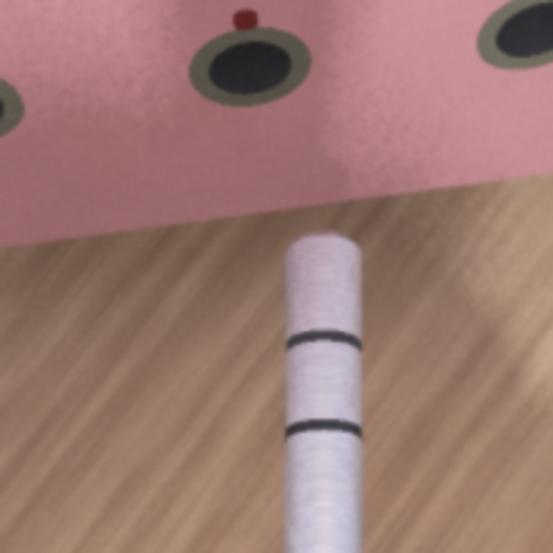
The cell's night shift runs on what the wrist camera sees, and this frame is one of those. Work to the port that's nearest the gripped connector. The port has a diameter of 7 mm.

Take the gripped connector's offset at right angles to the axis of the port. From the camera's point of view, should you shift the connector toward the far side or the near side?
The near side

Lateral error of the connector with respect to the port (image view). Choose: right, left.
Right

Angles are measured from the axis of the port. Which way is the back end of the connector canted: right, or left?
It's canted left.

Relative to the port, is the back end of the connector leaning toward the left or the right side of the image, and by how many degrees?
Toward the left side, 8 degrees
